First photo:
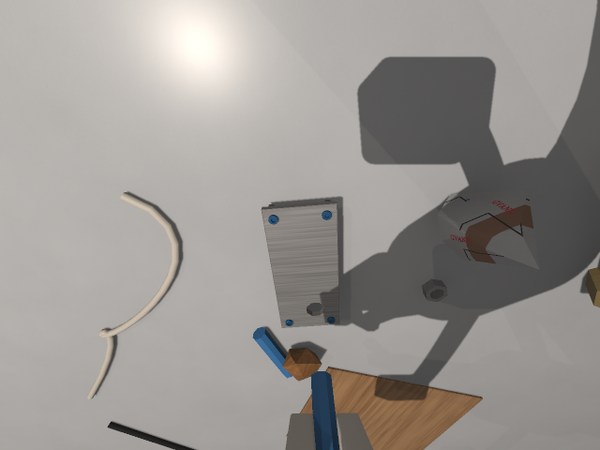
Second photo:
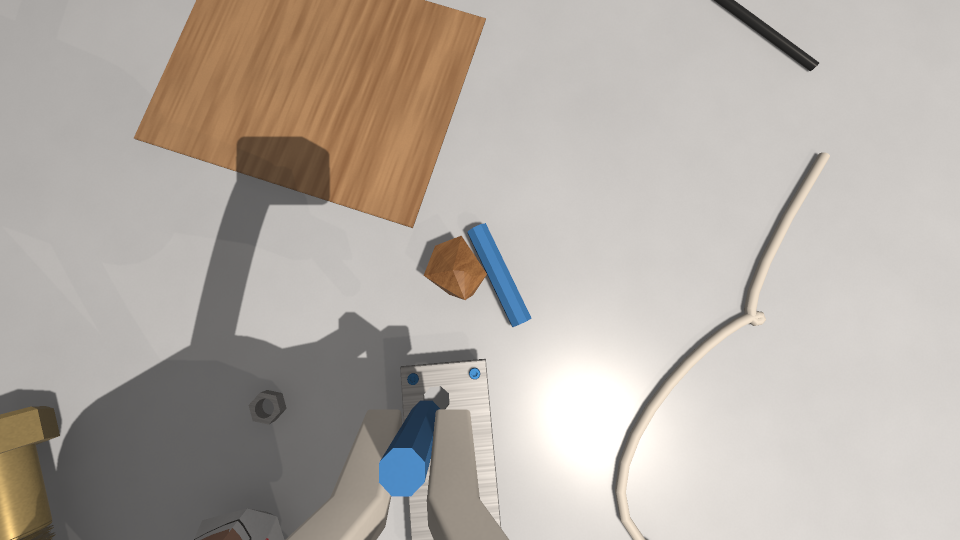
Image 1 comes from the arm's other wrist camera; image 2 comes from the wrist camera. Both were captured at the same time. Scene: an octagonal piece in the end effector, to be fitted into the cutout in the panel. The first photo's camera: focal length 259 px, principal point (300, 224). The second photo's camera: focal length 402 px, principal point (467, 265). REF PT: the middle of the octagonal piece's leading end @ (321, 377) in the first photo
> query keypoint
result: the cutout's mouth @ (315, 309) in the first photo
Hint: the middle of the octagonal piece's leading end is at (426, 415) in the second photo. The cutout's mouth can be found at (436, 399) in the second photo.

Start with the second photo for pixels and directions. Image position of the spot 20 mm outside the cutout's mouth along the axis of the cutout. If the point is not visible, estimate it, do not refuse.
(432, 410)
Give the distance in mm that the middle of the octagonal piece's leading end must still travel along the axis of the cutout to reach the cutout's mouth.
41 mm
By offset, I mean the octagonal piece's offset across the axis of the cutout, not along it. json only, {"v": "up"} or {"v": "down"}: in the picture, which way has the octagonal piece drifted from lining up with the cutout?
{"v": "up"}
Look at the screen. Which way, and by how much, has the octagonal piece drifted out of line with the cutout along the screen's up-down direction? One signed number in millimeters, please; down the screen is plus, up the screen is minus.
-3 mm
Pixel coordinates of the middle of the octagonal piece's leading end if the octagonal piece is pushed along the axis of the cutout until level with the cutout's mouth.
(435, 392)
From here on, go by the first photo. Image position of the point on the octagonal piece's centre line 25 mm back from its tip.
(325, 438)
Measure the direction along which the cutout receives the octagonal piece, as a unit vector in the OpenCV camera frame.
[-0.01, -0.48, 0.88]
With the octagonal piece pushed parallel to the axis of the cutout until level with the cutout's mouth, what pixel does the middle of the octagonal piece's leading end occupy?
(315, 312)
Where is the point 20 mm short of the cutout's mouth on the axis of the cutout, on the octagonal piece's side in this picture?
(317, 336)
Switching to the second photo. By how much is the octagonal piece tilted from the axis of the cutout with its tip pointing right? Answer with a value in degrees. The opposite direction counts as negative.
0.0
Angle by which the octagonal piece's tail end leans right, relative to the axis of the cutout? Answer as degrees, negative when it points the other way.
0.0
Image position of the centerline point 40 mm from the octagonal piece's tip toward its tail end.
(408, 456)
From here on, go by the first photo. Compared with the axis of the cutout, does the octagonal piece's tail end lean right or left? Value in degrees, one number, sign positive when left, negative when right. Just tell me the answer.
0.0
